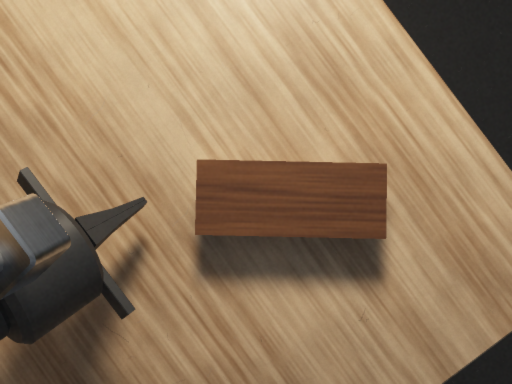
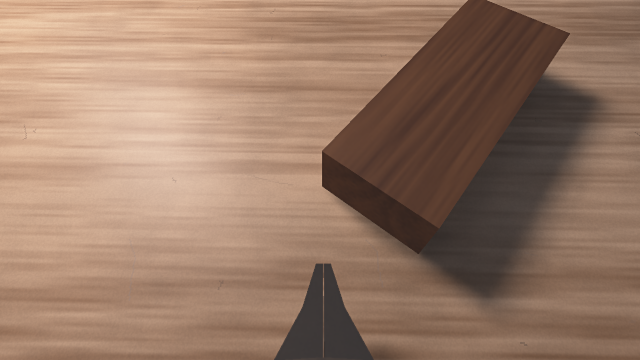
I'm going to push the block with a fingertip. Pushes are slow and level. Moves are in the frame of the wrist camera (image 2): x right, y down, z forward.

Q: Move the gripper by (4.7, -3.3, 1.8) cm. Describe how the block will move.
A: It slides, and turns counterclockwise by about 5° (seen from above).
